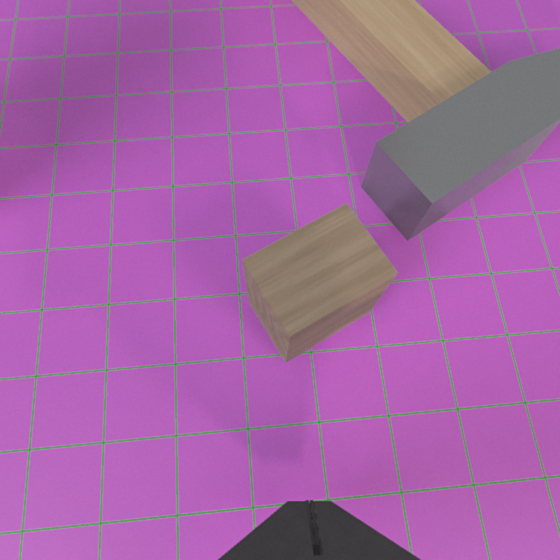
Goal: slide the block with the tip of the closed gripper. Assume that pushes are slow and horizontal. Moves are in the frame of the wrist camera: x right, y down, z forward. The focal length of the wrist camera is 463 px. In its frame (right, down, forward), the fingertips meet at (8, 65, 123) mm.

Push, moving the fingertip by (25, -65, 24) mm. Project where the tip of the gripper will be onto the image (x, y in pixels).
(381, 278)

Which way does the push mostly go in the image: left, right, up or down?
up

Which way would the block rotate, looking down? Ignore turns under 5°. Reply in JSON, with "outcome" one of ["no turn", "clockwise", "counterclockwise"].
{"outcome": "counterclockwise"}
